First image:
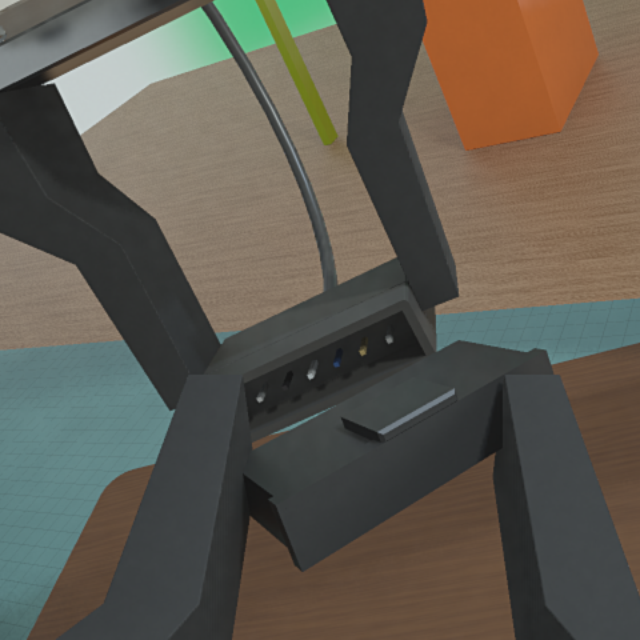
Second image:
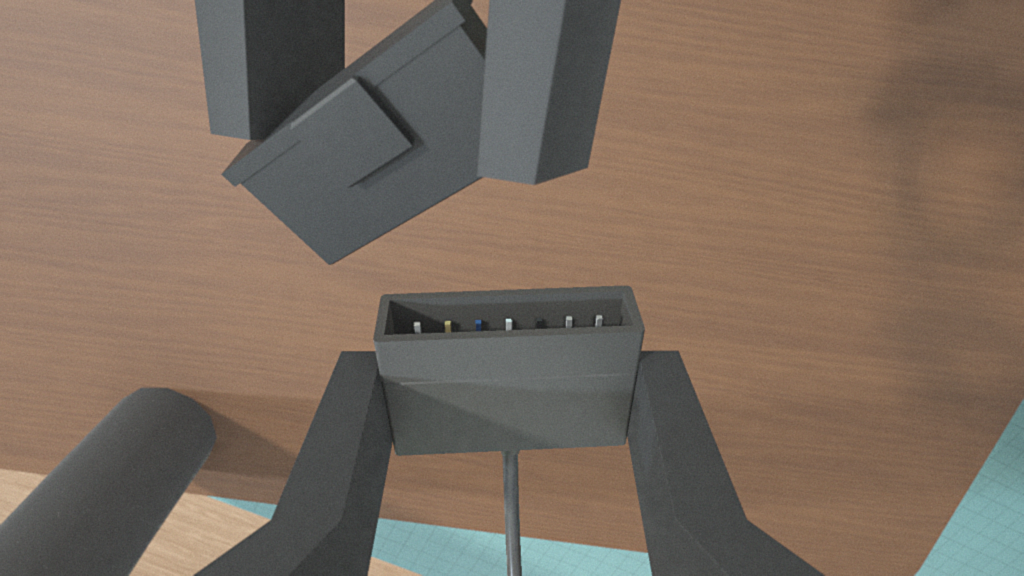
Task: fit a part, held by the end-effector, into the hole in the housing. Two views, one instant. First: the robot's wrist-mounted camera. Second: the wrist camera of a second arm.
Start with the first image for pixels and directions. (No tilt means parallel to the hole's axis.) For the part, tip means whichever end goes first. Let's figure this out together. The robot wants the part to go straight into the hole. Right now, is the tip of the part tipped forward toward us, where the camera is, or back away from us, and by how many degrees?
Back away from us, 22.8 degrees.

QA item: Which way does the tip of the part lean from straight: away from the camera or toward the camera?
The tip leans 22.8° away from the camera.

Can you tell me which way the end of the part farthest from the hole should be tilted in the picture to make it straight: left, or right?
Left

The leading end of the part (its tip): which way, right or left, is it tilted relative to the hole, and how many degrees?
Left, 26.8°

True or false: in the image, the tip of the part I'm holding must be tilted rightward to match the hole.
True

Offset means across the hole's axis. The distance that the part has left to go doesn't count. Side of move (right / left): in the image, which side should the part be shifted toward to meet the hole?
Left

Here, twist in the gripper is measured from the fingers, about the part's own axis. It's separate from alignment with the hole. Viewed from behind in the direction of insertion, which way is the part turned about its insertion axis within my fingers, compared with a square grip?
Anticlockwise

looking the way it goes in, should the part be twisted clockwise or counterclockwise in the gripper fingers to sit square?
clockwise

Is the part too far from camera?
No

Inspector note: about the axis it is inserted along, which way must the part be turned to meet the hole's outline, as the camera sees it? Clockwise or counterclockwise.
counterclockwise
